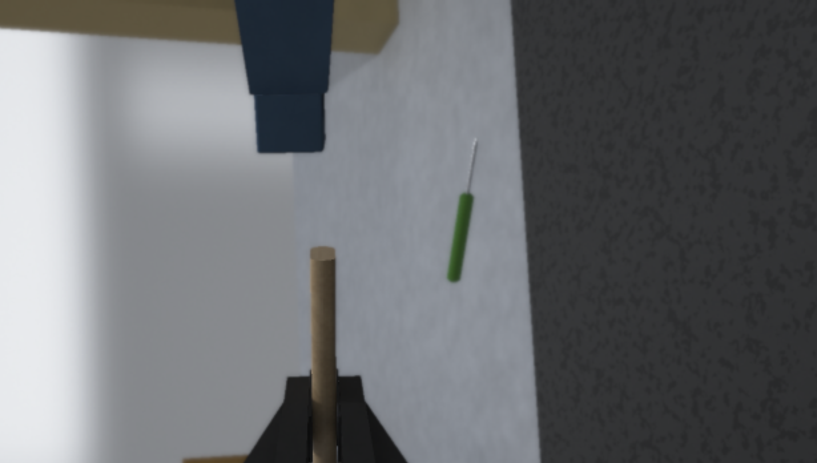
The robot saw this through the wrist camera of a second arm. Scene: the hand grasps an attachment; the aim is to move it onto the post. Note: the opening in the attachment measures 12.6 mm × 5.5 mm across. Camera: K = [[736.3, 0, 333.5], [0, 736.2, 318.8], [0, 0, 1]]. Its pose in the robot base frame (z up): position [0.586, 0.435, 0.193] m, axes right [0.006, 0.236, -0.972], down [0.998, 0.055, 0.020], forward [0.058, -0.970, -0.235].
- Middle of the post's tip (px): (322, 253)
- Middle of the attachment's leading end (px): (293, 146)
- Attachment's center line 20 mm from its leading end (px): (288, 22)
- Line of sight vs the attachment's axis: 83.4°
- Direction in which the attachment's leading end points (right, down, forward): [0.02, 0.94, 0.34]
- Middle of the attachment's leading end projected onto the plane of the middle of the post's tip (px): (295, 253)
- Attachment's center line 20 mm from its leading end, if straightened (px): (290, 22)
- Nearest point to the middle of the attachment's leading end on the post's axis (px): (321, 146)
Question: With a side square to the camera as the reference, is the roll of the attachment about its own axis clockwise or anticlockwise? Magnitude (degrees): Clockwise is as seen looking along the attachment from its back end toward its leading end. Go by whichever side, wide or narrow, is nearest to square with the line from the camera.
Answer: Clockwise, 3.7°
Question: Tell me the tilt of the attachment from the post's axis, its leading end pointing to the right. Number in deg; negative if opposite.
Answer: 1.1
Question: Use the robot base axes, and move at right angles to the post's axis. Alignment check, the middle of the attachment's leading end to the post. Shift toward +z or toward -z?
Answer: -z
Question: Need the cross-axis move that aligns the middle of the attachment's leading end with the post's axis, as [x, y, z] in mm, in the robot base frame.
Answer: [0.0, 1.2, -4.7]
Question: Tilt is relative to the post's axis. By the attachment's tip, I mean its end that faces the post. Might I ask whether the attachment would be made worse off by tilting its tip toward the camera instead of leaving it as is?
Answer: No
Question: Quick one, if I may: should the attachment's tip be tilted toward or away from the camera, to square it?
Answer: Toward
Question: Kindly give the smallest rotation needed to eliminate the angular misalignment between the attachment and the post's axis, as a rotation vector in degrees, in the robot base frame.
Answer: [0, -1, 2]
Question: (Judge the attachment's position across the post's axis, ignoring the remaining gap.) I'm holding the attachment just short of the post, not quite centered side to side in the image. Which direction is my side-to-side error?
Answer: Leftward.
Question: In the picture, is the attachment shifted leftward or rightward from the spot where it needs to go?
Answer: It's shifted leftward.
